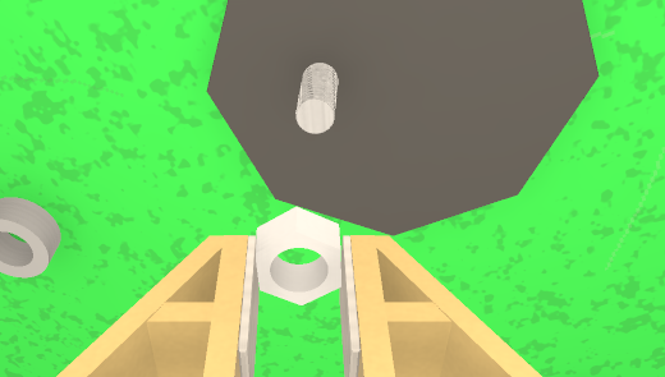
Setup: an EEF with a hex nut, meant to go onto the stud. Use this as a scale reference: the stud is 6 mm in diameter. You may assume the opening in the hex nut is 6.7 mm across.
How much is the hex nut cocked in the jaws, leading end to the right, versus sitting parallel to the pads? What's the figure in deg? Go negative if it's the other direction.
0
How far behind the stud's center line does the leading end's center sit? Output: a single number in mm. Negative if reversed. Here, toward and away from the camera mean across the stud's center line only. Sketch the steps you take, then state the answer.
Leading end at (299, 243), stud at (314, 117)
Gap along the axis ≈ 29.3 mm
Pushed straight on, it lands at (316, 120)
Its miss has a component of 2.4 px away from the viewer
Scale that way ≈ 5.99 px/mm
Offset = 2.4 / 5.99 = 0.4 mm
Final answer: 0.4
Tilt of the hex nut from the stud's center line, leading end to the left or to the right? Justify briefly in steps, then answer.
Leading end at (299, 243)
10 mm back along its center line: (299, 299)
If it were straight, that would be at (291, 301)
The difference has a component of 7.8 px to the right
At about 9.14 px/mm, that's 7.8 / 9.14 = 0.9 mm
Its back end leans asin(0.9 / 10) = 5° that way, so its leading end points to the left
Final answer: Left
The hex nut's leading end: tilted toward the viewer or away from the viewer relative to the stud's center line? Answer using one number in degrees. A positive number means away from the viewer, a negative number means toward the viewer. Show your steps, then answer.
If it were straight, the hex nut would be seen about 40° from end-on
It's seen about 38° from end-on
Its back end leans 40 - 38 = 2° toward the viewer, so its leading end points away from the viewer
Final answer: 2
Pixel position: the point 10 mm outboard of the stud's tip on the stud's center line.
(309, 153)
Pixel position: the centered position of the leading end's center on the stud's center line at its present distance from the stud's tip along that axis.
(297, 240)
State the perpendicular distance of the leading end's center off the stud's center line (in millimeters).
0.5 mm
